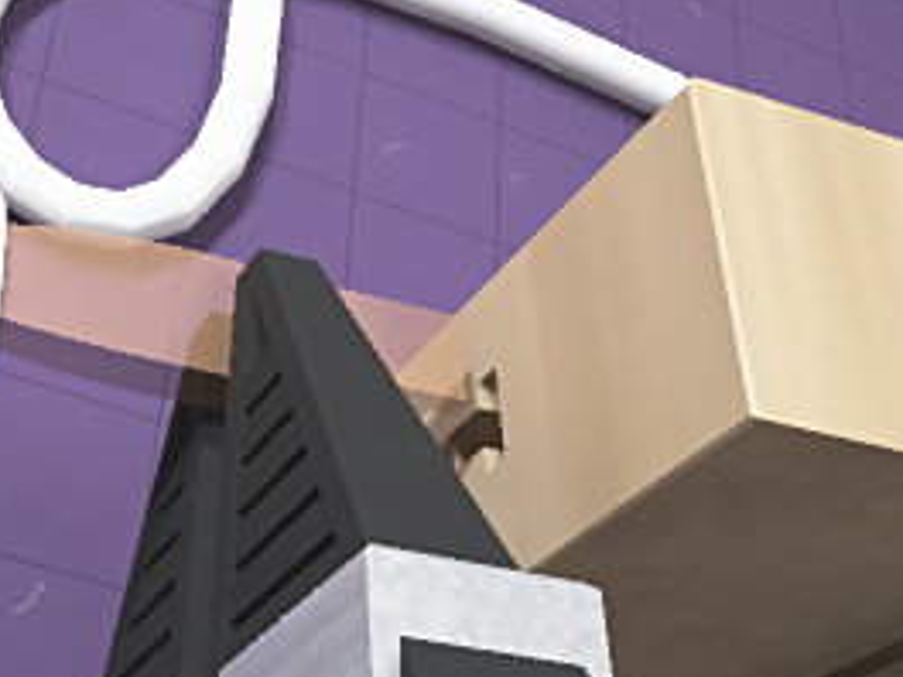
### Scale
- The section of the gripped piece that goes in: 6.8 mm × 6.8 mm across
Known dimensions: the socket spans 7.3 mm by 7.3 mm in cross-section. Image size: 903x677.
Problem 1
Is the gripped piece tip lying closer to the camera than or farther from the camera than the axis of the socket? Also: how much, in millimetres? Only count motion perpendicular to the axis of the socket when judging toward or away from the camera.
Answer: Farther, 0.6 mm
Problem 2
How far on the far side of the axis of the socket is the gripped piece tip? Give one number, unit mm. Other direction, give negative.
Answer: 0.6
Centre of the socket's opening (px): x=473, y=434
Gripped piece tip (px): x=439, y=382
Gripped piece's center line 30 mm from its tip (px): x=31, y=291
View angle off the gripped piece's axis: 62.9°
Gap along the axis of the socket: 3.2 mm
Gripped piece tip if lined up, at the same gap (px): x=434, y=426
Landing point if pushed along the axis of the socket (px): x=478, y=390
